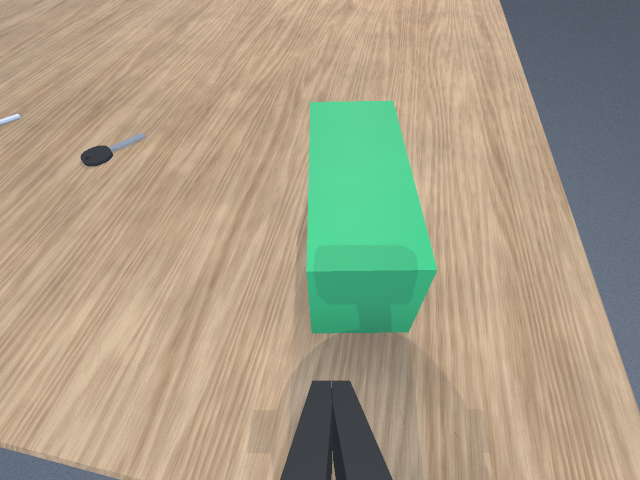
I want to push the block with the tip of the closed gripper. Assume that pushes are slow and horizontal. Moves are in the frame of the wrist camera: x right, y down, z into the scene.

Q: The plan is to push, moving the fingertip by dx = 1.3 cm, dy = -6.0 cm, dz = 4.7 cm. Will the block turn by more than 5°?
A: No.
